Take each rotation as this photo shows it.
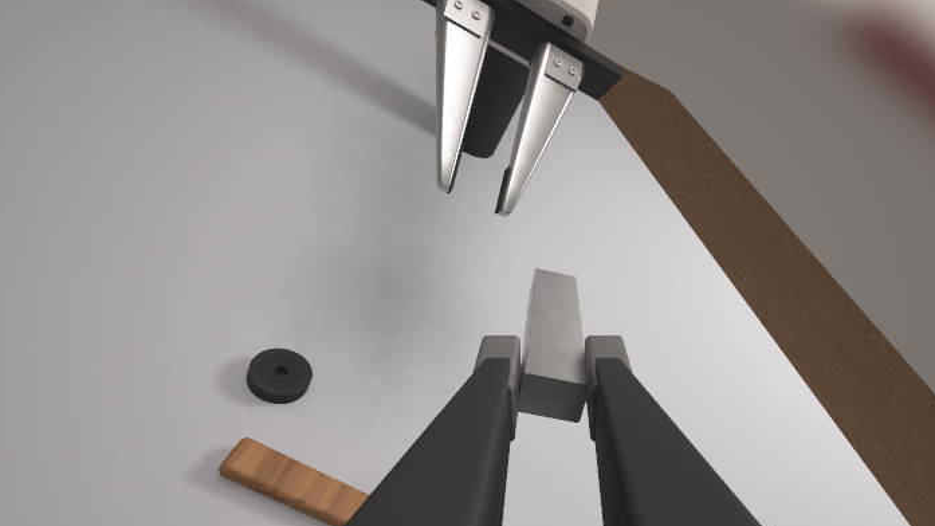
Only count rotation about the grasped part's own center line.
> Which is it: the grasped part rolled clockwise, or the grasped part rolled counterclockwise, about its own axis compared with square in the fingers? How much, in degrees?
Clockwise, 13°
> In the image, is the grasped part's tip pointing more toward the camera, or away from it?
Away
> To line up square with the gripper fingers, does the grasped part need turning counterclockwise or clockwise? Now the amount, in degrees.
Counterclockwise, 13°
